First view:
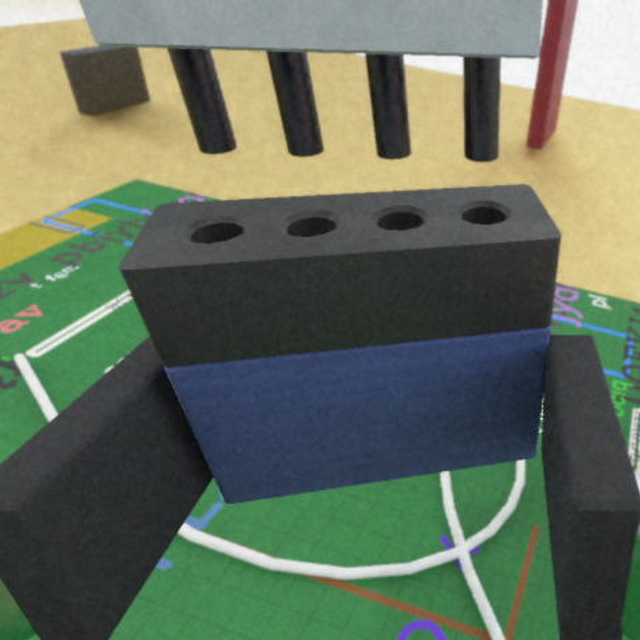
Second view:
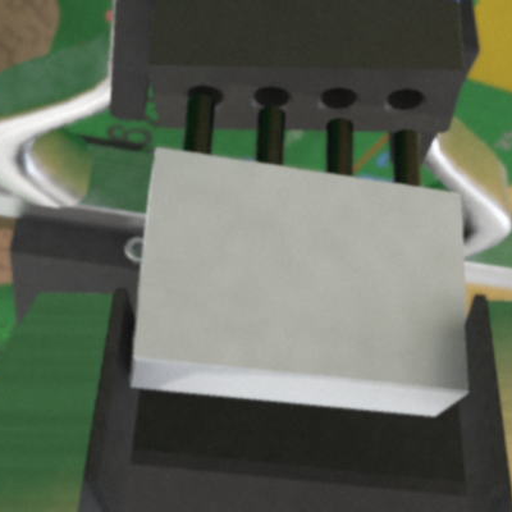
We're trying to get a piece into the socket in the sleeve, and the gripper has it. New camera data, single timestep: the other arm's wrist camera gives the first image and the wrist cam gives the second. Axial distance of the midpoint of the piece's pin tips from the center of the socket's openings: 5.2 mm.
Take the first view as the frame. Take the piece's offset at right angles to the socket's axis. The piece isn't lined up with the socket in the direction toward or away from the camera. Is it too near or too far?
Too far
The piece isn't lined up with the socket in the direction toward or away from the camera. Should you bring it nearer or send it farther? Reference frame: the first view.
Nearer
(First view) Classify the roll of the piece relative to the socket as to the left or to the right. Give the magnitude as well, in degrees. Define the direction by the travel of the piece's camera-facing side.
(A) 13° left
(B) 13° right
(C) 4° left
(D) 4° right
A
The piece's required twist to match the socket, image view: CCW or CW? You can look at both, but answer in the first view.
CCW
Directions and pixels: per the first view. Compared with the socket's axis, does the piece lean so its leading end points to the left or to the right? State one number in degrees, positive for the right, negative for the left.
1
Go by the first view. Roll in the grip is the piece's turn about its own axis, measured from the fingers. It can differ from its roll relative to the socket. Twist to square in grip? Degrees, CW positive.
-13°
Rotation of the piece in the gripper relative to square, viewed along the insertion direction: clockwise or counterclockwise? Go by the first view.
Clockwise
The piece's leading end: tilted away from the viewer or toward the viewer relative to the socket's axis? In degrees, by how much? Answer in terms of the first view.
0°
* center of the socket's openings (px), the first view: (356, 220)
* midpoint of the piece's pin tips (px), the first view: (350, 152)
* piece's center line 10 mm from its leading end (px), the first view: (332, 29)
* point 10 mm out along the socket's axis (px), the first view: (340, 107)
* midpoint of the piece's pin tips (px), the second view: (306, 120)
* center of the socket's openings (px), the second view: (305, 100)
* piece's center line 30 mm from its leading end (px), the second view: (298, 370)
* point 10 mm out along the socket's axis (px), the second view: (303, 172)
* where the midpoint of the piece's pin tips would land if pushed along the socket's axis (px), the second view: (306, 83)
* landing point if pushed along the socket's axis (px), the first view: (357, 204)
